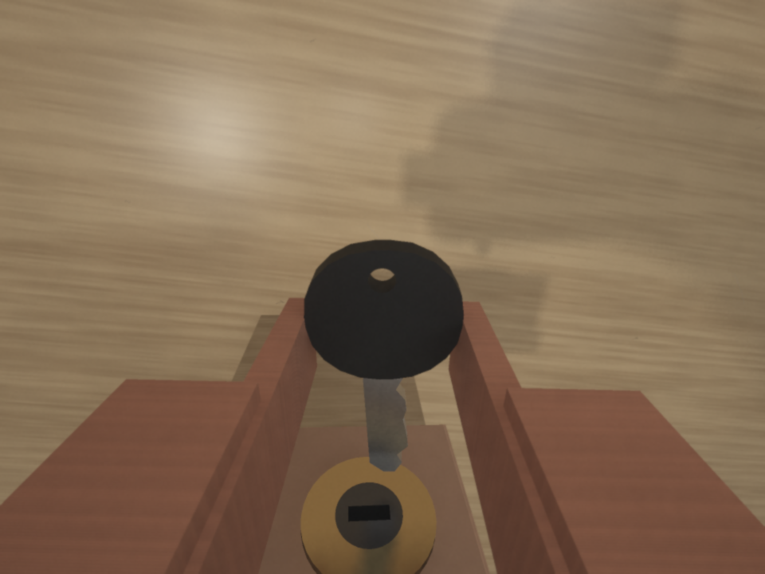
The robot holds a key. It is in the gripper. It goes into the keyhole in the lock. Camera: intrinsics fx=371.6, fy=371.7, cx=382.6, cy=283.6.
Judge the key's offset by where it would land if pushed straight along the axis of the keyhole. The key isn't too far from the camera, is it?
Yes, it is.
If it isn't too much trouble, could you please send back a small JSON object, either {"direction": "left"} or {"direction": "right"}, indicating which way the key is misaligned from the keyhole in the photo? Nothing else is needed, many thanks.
{"direction": "right"}
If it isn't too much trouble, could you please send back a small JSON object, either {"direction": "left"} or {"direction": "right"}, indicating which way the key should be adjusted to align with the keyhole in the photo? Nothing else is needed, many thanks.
{"direction": "left"}
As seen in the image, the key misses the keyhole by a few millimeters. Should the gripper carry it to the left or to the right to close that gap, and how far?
To the left, 3.5 mm
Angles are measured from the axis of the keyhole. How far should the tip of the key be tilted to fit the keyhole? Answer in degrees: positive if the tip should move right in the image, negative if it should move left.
-4°
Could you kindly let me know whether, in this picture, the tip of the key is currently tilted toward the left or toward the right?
The tip is tilted toward the right.
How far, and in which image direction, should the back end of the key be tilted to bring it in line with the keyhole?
4° to the right
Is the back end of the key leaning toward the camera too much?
Yes
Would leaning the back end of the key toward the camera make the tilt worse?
Yes
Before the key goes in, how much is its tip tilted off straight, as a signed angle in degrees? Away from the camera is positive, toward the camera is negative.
+7°
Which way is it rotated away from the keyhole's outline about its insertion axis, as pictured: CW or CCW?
CW
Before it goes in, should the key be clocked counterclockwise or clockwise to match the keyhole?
counterclockwise
